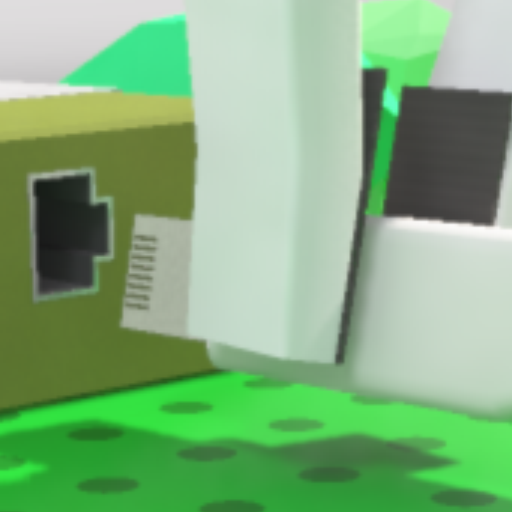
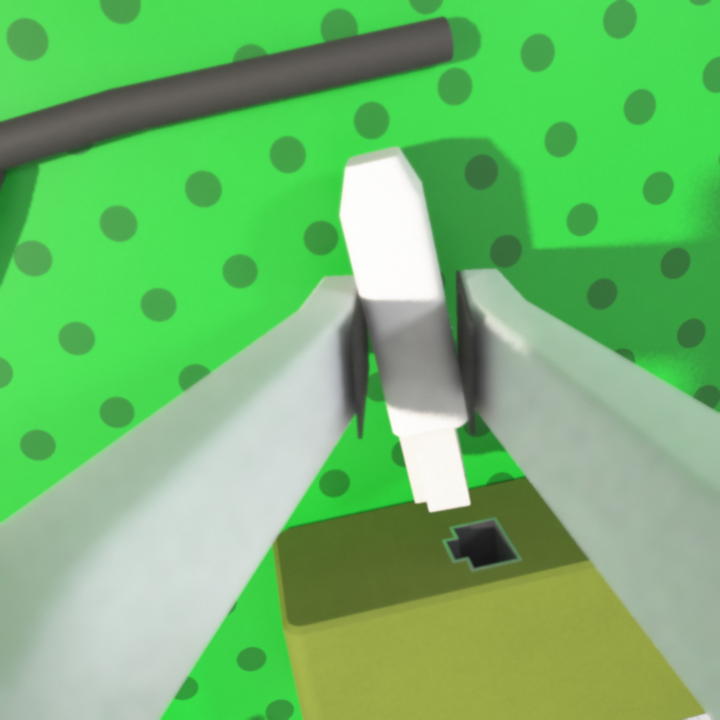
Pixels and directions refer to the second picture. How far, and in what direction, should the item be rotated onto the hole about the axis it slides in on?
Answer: 12 degrees counterclockwise
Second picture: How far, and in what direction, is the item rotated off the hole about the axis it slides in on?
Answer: 12 degrees clockwise
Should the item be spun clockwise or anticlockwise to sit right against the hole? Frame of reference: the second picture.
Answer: anticlockwise
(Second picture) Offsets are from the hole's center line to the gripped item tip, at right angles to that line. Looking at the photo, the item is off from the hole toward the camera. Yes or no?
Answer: No
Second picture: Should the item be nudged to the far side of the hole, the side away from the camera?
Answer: No
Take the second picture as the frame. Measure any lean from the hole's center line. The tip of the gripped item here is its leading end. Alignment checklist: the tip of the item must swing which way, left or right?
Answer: left
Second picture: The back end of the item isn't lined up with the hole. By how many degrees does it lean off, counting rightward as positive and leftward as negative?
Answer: -5°
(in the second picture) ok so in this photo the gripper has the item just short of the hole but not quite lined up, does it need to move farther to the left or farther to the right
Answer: farther to the right
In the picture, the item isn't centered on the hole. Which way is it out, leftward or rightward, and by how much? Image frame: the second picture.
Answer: Leftward, 5.0 mm
